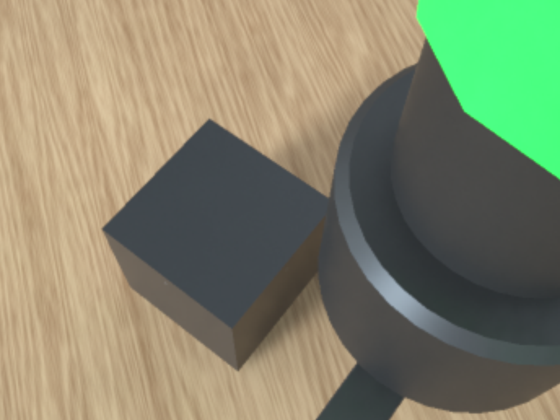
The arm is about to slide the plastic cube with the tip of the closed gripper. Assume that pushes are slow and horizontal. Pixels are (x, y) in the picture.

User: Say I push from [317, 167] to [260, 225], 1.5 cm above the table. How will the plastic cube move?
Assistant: It slides along with almost no turn.
